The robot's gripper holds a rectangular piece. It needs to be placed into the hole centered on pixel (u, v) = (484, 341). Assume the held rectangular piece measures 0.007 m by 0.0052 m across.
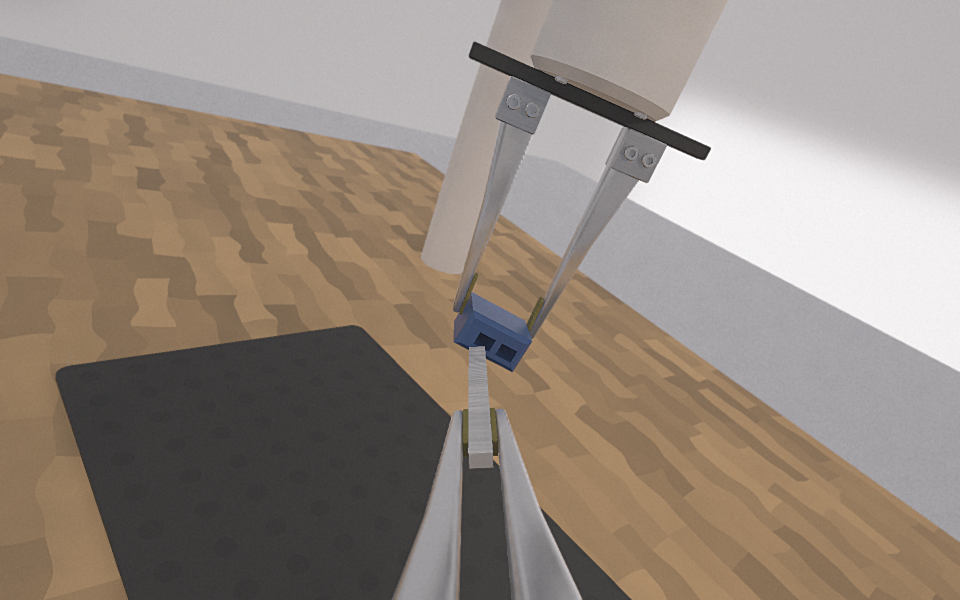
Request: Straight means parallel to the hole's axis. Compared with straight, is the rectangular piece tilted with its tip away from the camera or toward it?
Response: It's tilted with its tip away from the camera.
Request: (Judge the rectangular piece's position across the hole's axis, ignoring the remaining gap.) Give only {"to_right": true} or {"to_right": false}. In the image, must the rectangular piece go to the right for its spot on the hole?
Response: {"to_right": true}
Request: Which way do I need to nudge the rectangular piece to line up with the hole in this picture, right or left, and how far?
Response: Right, 4 mm
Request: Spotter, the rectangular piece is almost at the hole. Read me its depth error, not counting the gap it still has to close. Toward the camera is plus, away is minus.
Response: -4 mm
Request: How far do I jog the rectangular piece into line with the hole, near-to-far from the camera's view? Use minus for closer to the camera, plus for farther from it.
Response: -4 mm
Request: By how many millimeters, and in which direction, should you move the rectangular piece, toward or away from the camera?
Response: 4 mm toward the camera
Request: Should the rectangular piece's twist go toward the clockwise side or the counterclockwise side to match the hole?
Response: clockwise
